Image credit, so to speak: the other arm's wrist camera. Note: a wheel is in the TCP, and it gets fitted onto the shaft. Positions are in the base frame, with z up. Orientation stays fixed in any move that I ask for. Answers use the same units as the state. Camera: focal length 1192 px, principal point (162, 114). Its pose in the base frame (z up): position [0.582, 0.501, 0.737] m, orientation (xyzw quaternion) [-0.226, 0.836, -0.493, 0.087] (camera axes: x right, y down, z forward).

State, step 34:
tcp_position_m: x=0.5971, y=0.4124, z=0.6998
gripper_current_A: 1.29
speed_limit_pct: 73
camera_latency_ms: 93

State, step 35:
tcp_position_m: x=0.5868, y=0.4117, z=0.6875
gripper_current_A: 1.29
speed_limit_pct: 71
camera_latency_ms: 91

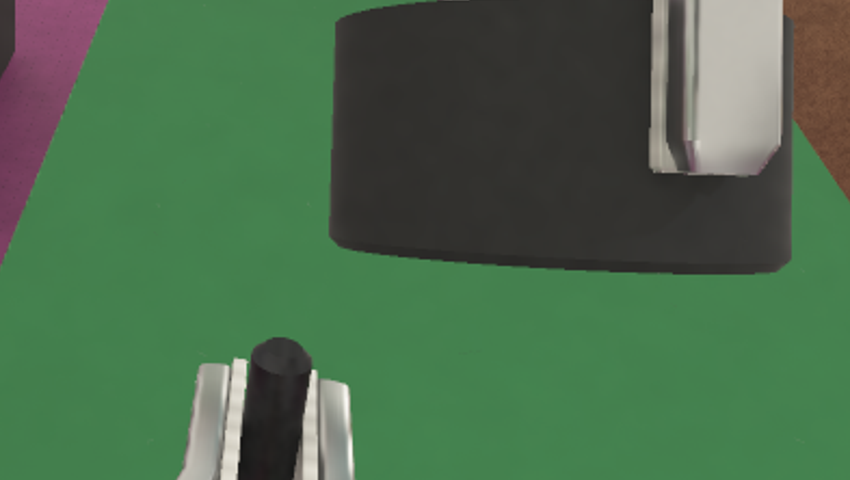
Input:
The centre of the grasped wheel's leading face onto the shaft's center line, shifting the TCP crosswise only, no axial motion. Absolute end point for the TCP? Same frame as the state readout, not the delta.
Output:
x=0.6053, y=0.4185, z=0.6875

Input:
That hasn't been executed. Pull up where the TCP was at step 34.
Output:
x=0.5971, y=0.4124, z=0.6998

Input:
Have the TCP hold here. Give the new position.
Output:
x=0.5868, y=0.4117, z=0.6875
